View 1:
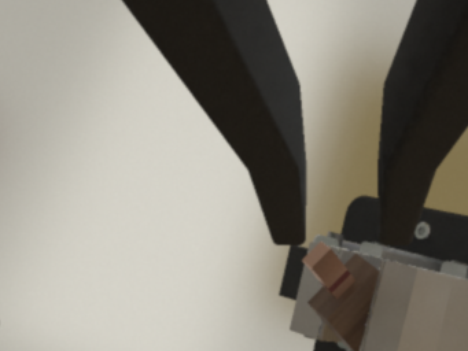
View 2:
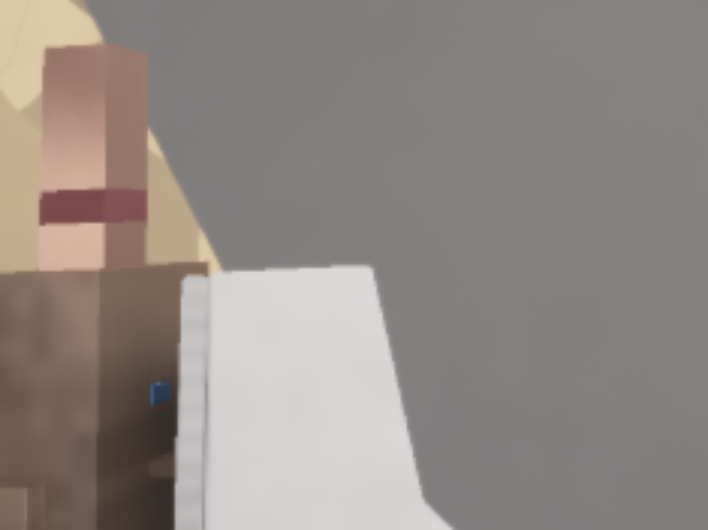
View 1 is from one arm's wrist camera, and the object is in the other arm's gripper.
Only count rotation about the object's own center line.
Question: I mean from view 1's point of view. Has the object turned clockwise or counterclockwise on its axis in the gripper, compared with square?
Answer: Clockwise
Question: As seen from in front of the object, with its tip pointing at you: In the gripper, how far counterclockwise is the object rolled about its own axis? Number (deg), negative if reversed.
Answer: -19
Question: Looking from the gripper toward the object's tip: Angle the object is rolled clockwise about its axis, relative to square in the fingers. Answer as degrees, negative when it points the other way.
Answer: -19
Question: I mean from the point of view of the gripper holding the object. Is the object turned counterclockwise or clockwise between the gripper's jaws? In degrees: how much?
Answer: Counterclockwise, 19°
